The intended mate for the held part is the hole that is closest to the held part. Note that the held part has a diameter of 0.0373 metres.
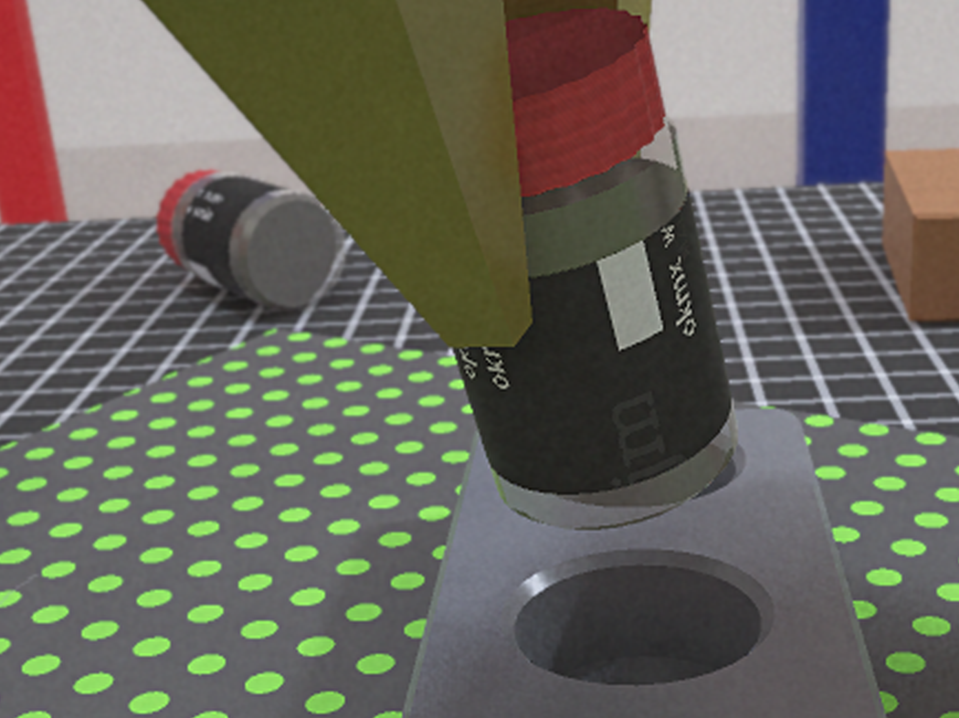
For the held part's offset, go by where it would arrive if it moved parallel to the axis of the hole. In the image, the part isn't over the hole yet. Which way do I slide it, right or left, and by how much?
Right, 1.9 mm
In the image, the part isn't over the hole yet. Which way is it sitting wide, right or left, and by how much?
Left, 1.9 mm
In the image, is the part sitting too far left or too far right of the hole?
Left
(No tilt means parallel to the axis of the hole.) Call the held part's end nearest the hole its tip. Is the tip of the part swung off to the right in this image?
Yes.
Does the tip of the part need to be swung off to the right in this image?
No.
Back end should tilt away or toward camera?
away
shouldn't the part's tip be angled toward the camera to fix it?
yes
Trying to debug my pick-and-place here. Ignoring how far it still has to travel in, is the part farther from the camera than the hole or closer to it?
Farther
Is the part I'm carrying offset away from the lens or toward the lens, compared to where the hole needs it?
It's offset away from the lens.
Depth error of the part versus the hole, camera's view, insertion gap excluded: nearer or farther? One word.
farther
